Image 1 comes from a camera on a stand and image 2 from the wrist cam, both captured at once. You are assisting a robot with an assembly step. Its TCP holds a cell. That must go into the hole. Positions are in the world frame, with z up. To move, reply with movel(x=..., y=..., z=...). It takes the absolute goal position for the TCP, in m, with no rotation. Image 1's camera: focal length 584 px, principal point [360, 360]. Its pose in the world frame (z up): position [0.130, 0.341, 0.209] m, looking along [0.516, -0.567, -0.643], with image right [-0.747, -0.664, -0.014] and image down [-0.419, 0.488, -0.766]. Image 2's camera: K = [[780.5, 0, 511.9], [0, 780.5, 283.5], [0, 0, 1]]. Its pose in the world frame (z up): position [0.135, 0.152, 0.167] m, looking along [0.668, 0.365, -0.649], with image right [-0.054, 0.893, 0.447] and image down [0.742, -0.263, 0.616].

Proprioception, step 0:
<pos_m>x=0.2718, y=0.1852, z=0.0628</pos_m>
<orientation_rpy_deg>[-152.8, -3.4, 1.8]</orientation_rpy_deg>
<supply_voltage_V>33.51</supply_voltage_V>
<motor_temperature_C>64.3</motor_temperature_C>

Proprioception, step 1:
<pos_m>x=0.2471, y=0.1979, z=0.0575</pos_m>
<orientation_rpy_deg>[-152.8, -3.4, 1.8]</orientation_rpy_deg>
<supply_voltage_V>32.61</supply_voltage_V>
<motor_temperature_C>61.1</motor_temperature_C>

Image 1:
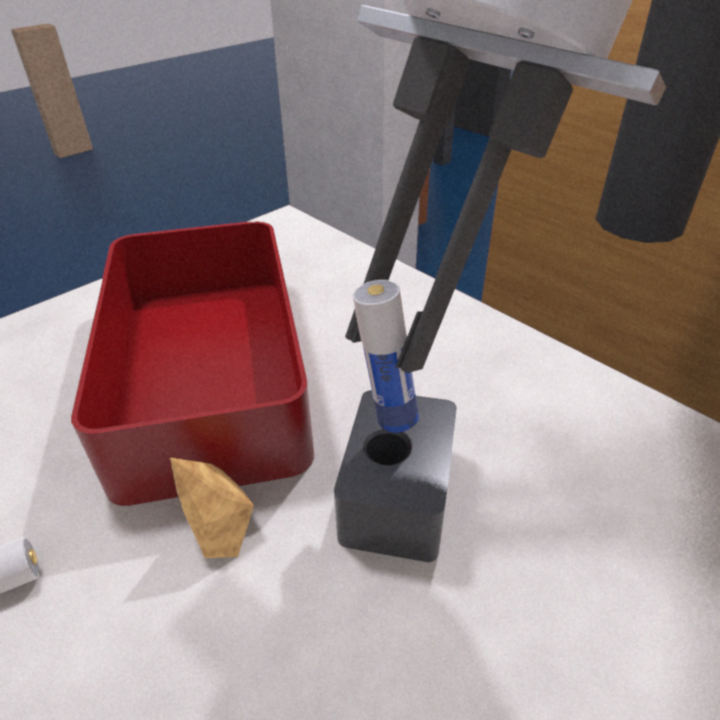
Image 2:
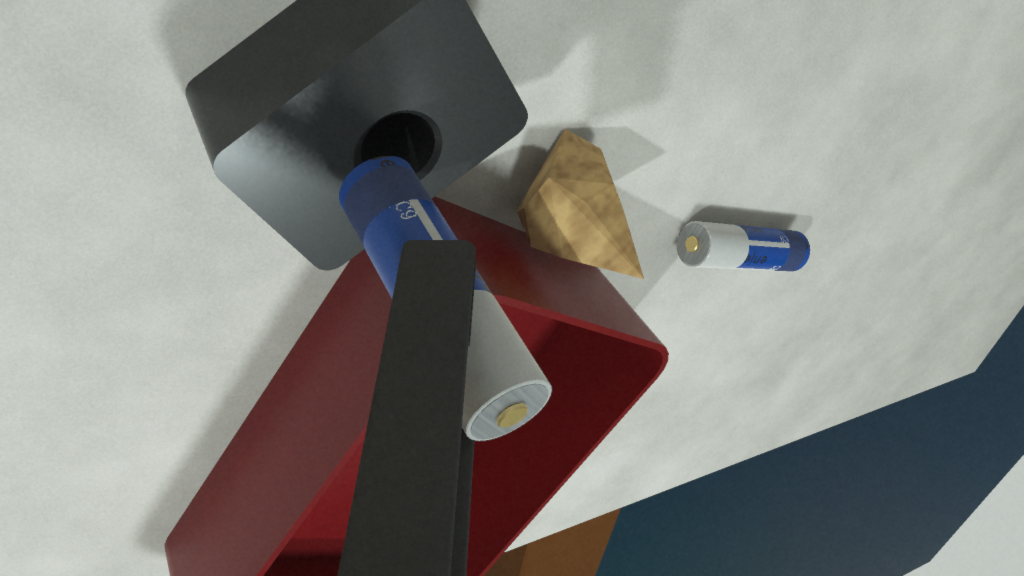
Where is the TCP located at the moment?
x=0.2471, y=0.1979, z=0.0575
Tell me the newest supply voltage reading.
32.61 V
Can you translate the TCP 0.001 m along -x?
movel(x=0.2461, y=0.1979, z=0.0575)
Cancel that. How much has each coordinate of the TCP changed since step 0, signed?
x=-0.0247, y=0.0127, z=-0.0053
